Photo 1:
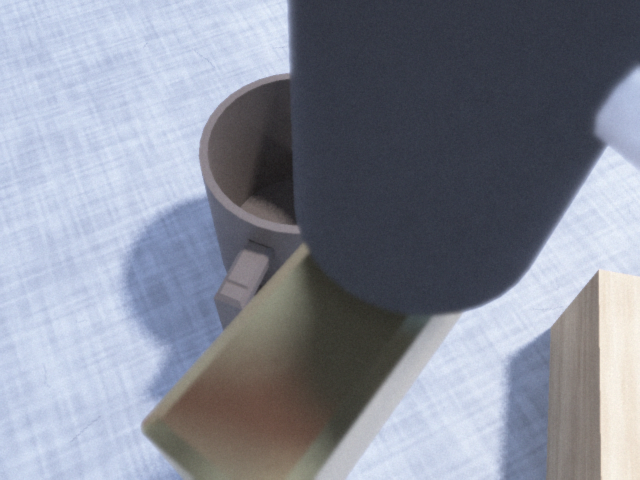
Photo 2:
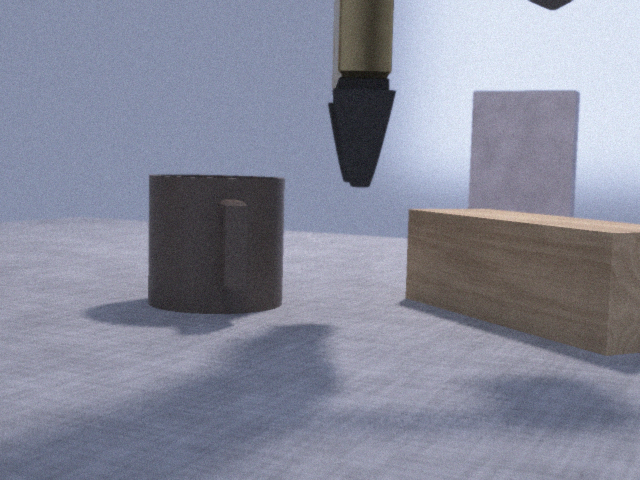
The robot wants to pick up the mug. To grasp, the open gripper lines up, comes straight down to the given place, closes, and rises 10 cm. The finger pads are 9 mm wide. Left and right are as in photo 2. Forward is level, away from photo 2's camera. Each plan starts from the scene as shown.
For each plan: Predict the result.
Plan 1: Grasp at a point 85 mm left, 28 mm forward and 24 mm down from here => It's held firmly, and lifts cleanly.
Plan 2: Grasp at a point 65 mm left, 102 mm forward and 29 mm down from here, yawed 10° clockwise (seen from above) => It's held firmly, and lifts cleanly.
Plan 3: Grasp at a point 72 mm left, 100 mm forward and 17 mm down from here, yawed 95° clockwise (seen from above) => It slips out as the fingers close.
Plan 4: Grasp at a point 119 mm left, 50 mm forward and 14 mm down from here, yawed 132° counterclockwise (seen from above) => It's held firmly, and lifts cleanly.
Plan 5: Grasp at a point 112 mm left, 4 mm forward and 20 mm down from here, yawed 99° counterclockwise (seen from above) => A finger hits the mug on the way in.
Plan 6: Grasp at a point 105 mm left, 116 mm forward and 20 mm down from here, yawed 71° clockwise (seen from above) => The fingers miss it, and close on air.
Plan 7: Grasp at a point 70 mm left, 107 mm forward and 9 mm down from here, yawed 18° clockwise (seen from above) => It's held firmly, and lifts cleanly.
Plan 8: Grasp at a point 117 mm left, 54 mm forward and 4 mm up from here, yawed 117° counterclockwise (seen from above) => The fingers miss it, and close on air.
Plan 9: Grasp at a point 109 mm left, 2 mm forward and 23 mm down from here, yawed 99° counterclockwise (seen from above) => A finger hits the mug on the way in.
